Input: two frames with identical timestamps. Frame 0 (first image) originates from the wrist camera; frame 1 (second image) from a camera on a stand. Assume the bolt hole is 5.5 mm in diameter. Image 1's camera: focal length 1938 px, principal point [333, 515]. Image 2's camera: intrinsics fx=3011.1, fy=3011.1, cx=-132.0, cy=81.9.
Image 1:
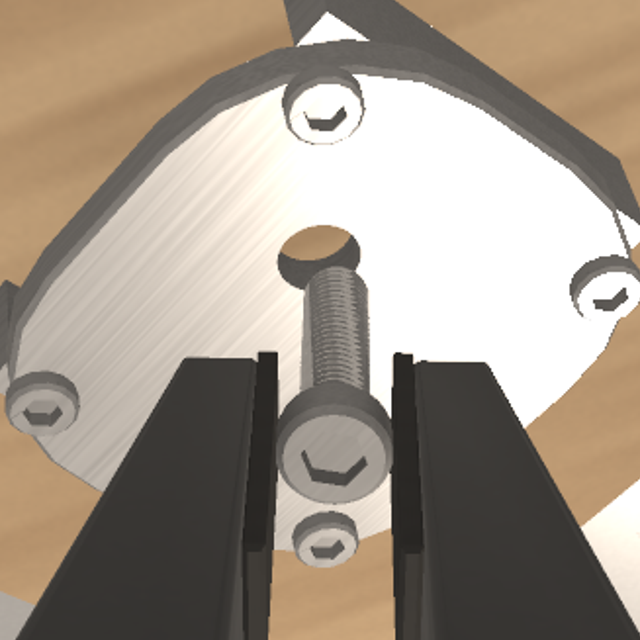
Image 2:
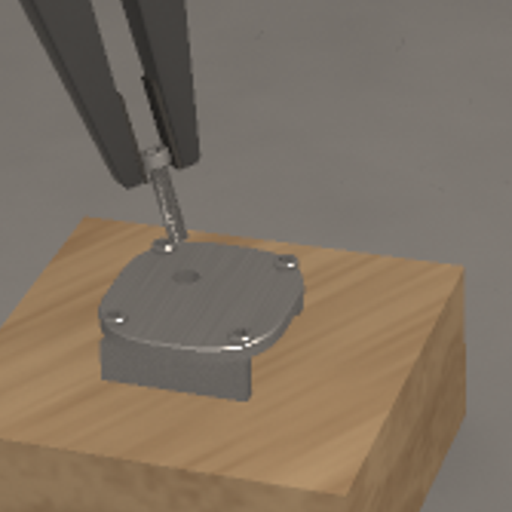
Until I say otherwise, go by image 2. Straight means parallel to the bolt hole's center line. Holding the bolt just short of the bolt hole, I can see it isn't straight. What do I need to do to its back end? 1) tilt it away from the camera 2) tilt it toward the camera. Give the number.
2
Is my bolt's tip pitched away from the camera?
No.
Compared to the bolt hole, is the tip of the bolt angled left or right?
Right.
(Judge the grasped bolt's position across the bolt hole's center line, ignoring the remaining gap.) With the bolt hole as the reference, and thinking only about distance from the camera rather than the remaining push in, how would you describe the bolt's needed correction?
Closer to the camera
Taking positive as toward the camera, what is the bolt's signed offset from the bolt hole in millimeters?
-2.7 mm
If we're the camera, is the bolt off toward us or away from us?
away from us
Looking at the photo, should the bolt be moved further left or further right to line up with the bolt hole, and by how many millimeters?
Further right, 1.0 mm
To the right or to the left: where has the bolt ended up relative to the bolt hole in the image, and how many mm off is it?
To the left, 1.0 mm
